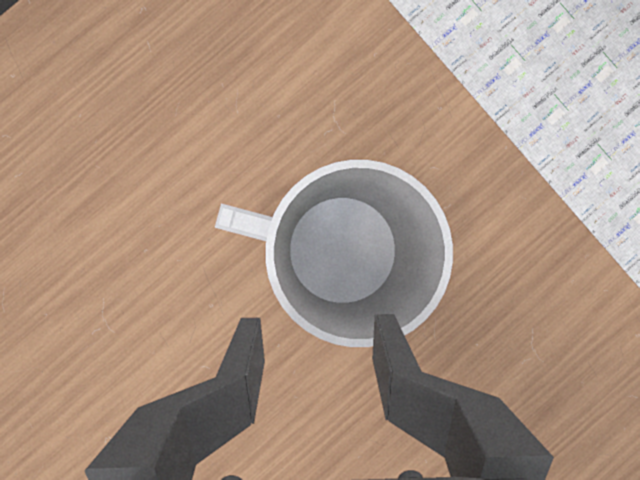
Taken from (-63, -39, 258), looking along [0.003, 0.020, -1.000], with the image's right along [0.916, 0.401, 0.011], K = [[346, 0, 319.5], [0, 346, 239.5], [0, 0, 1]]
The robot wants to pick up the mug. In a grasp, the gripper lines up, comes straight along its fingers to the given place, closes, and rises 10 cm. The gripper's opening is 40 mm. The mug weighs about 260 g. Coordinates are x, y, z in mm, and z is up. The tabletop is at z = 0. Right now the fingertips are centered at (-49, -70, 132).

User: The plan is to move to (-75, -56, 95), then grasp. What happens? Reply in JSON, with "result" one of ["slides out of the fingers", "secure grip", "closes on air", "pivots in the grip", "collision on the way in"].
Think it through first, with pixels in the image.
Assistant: Open fingertips: (235, 268) and (320, 267)
Their height above the table: 95 mm
Way in: clear.
The fingers overlap it by 13 mm from their tips.
Width at the pads: 9 mm
Once gripped, the pads press on it about 10° from head-on.
Weight: about 260 g
Center of mass: (338, 248)
The pads can hold that.
Answer: {"result": "secure grip"}

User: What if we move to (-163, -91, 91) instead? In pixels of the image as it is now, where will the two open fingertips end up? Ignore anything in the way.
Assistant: (39, 261) and (123, 259)

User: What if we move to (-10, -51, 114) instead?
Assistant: (374, 322) and (470, 320)
